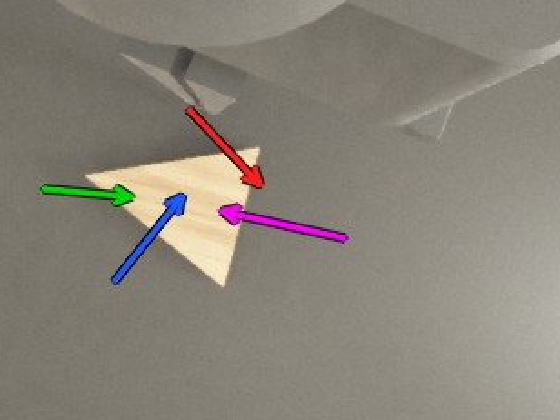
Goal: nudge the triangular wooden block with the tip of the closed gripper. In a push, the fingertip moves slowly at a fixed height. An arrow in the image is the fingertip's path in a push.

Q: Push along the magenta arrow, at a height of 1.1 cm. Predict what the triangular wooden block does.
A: It slides along with almost no turn.

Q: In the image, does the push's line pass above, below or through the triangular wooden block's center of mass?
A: Through it

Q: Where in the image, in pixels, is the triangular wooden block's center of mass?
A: (189, 203)

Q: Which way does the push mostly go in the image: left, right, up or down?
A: left

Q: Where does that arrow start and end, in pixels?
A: From (344, 238) to (222, 211)
